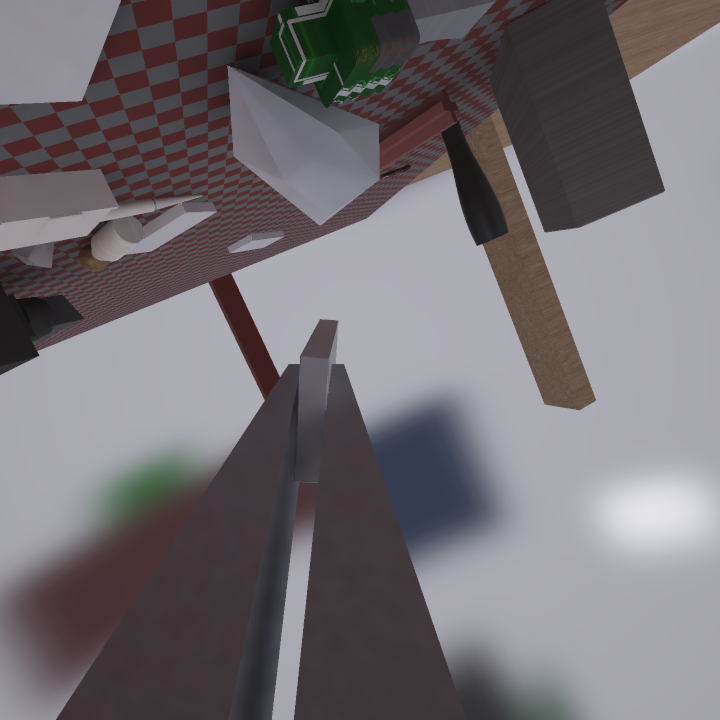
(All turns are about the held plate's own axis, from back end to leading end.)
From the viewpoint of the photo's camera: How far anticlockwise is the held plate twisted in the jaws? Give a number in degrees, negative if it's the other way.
-4

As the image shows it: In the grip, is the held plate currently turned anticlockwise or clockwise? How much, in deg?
clockwise, 4°

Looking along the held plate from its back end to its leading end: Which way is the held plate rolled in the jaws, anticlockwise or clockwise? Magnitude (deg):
clockwise, 4°

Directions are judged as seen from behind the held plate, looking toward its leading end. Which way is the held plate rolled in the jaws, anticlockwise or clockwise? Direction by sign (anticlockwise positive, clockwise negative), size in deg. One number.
-4
